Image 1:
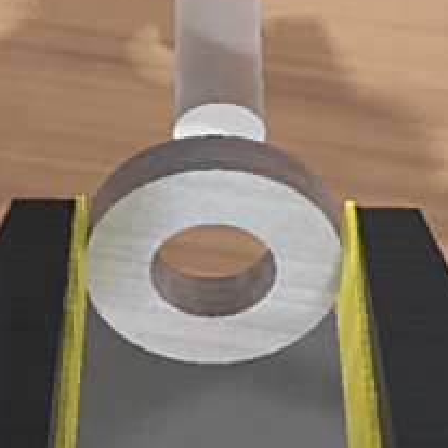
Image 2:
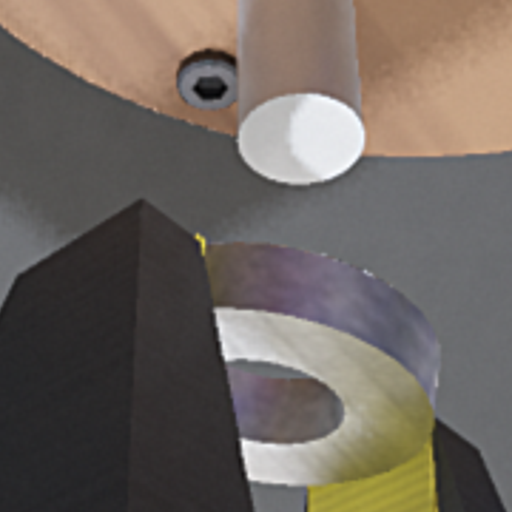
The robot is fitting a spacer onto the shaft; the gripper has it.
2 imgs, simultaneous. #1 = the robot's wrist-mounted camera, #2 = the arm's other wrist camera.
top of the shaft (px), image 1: (219, 134)
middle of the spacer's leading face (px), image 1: (211, 232)
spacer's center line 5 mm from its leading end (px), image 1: (212, 268)
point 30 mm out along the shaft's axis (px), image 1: (223, 386)
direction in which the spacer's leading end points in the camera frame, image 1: [0.03, -0.56, 0.83]
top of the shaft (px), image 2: (300, 139)
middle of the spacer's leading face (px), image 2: (272, 336)
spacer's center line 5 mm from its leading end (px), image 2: (262, 398)
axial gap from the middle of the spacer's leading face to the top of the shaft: 16 mm
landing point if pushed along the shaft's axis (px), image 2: (268, 173)
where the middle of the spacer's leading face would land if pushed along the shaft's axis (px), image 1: (210, 106)

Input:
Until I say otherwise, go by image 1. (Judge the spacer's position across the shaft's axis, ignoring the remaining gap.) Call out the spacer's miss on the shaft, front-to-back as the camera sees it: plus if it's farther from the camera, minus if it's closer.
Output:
-4 mm

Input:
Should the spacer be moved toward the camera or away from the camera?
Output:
away from the camera

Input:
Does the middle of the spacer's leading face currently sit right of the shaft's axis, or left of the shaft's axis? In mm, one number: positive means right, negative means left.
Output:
-1

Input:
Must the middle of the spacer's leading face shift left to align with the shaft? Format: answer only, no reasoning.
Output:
no

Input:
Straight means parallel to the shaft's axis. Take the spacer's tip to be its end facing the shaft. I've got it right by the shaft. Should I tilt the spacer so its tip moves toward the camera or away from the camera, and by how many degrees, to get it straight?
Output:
Tip toward the camera, 11°

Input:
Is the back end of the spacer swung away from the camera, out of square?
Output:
No

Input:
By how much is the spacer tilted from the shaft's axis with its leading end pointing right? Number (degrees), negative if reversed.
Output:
-1

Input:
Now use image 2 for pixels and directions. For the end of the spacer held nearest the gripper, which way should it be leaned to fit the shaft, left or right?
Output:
right

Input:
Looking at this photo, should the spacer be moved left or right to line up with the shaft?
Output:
It should be moved right.

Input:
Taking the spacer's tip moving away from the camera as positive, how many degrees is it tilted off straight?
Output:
-7°

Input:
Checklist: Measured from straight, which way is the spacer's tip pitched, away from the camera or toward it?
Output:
The tip is pitched 7° toward the camera.
